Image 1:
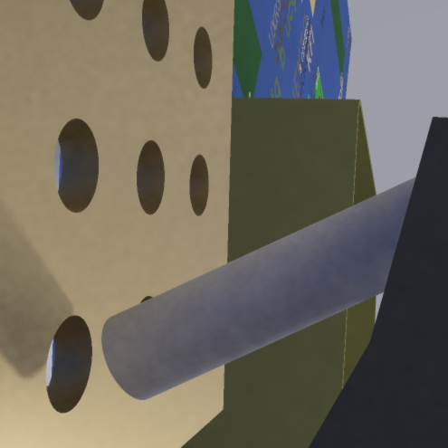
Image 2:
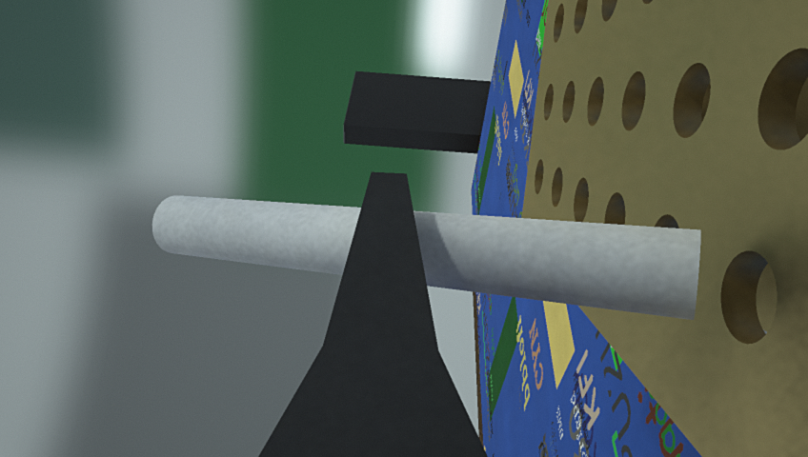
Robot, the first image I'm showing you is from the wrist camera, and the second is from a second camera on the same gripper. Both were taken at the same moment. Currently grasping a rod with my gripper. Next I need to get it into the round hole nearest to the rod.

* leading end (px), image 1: [131, 356]
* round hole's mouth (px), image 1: [70, 363]
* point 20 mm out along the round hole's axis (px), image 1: [272, 364]
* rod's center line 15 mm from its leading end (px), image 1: [262, 297]
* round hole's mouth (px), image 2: [746, 296]
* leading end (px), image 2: [697, 274]
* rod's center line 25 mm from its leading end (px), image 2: [467, 252]
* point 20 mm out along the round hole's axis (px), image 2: [552, 281]
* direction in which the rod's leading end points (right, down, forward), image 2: [0.89, 0.07, -0.45]
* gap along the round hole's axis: 5.3 mm
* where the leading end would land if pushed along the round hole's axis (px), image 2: [748, 278]
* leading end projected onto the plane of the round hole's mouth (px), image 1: [79, 356]

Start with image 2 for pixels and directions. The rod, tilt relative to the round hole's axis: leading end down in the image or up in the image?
down

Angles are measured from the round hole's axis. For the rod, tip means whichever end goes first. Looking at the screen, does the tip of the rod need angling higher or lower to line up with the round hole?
Higher

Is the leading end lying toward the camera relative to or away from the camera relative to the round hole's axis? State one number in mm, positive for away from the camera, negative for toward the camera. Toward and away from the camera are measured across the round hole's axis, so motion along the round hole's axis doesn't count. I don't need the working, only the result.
-0.1

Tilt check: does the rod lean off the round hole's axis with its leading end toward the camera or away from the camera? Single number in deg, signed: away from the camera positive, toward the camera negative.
-25.7

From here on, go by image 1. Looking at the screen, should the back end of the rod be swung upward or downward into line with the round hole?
downward

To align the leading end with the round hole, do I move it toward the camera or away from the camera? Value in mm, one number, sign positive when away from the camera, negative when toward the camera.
-1.7

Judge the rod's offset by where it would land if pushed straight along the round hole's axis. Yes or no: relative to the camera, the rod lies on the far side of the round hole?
Yes
